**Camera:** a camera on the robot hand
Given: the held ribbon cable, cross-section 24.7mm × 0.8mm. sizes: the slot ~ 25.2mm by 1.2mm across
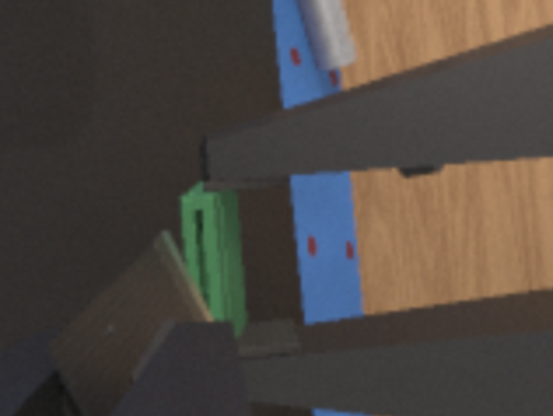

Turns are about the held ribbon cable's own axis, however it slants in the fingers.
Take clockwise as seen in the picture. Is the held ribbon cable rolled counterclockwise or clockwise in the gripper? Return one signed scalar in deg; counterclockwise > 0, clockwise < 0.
22

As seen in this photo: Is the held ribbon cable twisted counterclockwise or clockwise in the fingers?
Counterclockwise

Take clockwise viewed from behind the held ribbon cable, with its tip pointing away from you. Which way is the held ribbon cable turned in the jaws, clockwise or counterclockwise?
Counterclockwise
